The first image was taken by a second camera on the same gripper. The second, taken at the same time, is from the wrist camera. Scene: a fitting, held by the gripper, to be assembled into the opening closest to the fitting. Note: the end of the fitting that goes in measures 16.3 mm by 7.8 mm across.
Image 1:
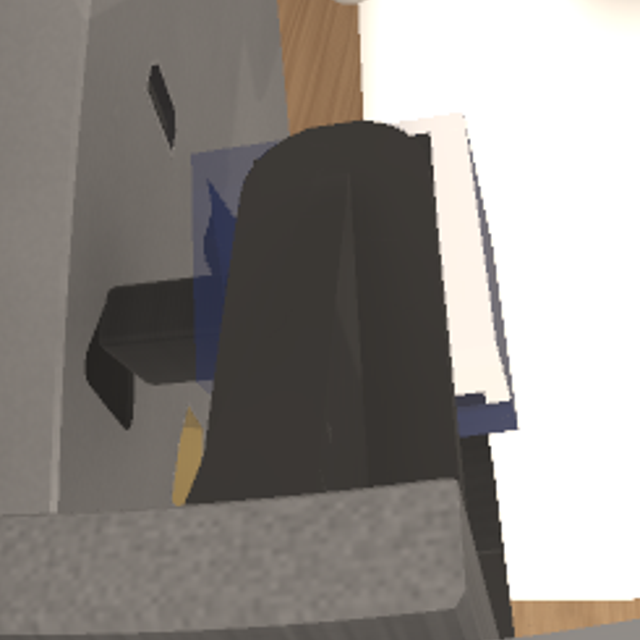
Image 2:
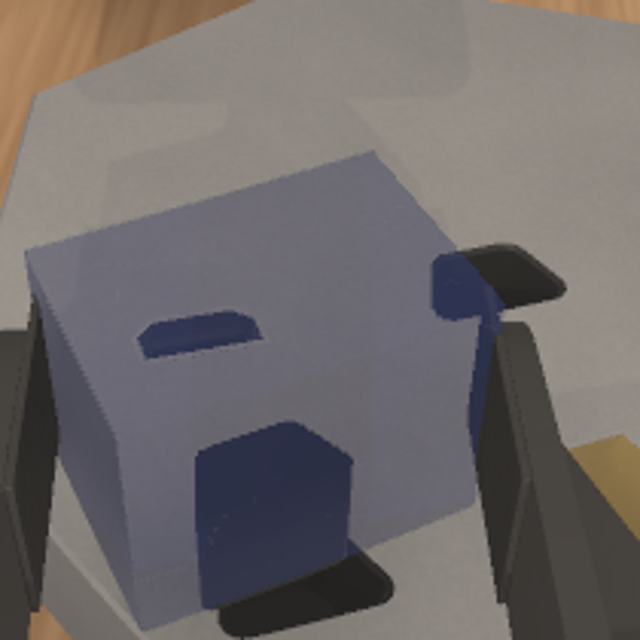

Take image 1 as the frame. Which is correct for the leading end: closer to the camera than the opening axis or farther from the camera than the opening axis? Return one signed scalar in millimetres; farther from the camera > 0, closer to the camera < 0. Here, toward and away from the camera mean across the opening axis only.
-2.4
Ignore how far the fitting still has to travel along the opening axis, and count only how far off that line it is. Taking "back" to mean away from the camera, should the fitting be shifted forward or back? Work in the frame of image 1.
back
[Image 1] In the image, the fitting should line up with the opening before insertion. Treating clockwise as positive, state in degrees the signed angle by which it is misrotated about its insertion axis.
-5°
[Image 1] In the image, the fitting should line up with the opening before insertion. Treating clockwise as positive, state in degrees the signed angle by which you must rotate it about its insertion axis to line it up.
+5°
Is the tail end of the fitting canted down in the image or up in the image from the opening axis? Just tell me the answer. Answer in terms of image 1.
up
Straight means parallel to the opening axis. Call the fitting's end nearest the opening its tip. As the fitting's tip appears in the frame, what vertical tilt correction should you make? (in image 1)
Tip tilted up
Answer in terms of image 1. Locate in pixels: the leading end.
(124, 333)
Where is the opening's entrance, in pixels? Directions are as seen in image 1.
(115, 362)
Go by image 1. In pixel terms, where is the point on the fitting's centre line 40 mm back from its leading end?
(491, 286)
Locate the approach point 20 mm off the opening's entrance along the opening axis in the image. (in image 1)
(292, 374)
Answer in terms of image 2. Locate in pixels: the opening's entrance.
(297, 578)
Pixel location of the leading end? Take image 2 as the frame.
(262, 561)
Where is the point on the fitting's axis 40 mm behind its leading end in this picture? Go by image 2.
(259, 282)
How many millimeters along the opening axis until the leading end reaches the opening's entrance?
1.7 mm
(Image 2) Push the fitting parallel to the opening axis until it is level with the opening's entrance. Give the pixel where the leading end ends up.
(260, 568)
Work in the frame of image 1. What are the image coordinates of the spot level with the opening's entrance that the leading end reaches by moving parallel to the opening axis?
(110, 332)
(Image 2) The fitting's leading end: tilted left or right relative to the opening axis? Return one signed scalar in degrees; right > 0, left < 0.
9
